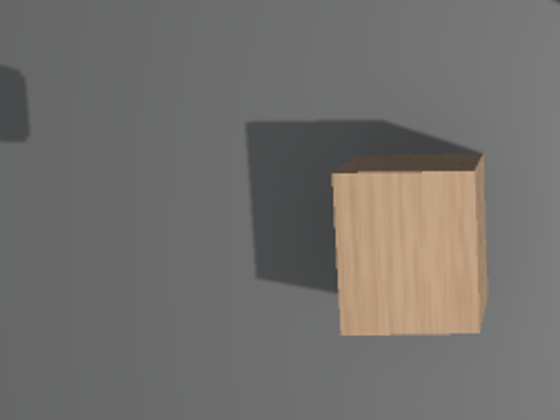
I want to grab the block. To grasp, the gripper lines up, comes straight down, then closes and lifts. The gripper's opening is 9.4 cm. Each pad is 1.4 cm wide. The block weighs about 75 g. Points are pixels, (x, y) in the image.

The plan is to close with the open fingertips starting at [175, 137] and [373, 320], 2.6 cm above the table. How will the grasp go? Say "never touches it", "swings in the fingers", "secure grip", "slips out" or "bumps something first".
bumps something first
